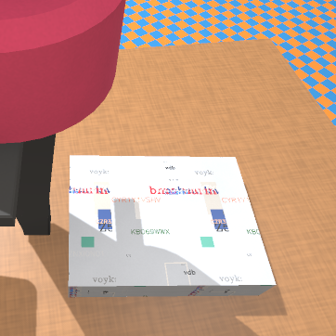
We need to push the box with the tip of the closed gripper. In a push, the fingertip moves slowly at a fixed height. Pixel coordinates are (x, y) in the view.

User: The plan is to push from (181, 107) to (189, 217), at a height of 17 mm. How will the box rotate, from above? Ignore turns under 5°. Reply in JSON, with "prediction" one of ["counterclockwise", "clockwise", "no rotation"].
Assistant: {"prediction": "clockwise"}
